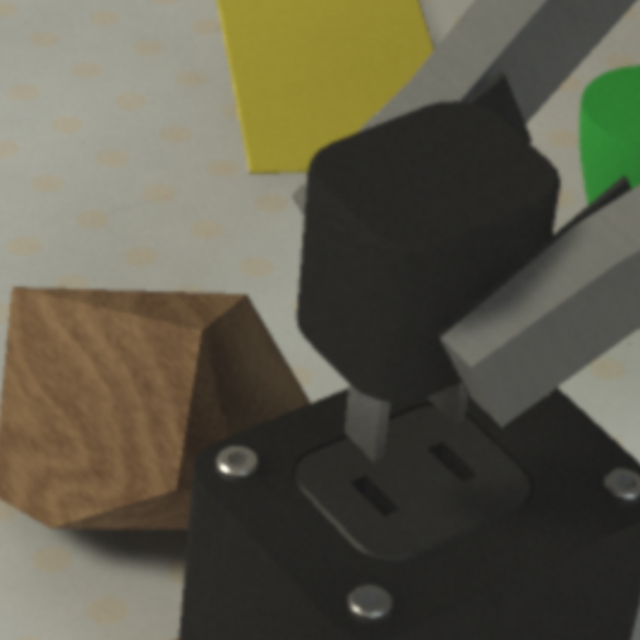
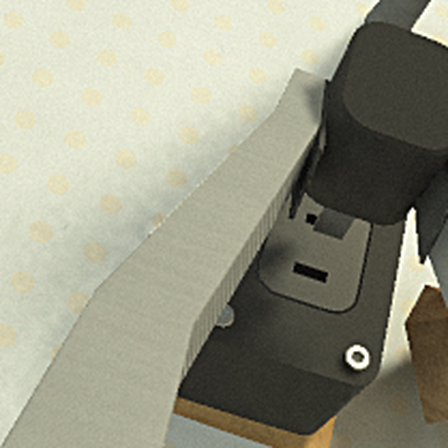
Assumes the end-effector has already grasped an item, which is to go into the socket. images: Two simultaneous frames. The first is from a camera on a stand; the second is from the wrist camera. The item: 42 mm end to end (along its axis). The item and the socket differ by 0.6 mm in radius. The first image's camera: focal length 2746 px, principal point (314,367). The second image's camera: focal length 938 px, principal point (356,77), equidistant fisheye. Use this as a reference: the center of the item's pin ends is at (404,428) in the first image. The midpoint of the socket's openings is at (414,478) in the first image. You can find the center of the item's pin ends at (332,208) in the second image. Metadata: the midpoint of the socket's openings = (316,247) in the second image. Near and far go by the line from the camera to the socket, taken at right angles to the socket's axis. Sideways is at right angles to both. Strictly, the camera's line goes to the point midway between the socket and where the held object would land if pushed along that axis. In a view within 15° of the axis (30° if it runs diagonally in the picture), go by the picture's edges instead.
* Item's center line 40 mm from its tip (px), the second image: (402,90)

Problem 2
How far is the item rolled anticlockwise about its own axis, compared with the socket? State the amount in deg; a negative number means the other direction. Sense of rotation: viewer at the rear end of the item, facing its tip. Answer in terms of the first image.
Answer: 0

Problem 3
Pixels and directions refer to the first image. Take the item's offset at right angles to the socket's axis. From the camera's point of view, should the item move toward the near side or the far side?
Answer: Toward the far side.

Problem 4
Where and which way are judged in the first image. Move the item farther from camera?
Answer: Yes
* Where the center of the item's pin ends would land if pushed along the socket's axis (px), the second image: (317,232)

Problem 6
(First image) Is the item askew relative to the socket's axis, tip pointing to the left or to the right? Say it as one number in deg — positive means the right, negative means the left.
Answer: 1

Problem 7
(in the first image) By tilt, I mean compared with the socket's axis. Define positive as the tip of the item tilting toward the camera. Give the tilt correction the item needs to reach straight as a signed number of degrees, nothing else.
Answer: 2
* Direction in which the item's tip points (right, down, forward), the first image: [-0.06, 0.73, 0.68]
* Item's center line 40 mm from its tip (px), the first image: (433,186)
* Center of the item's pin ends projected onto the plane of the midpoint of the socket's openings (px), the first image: (394,491)
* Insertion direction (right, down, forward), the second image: [-0.32, 0.58, 0.75]
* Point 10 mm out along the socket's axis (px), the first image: (423,422)

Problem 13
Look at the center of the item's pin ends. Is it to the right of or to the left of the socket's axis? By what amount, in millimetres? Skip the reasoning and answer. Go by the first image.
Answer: Left, 2.2 mm

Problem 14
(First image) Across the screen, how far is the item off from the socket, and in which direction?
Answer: 2.2 mm to the left
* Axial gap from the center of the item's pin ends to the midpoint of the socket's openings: 11.1 mm
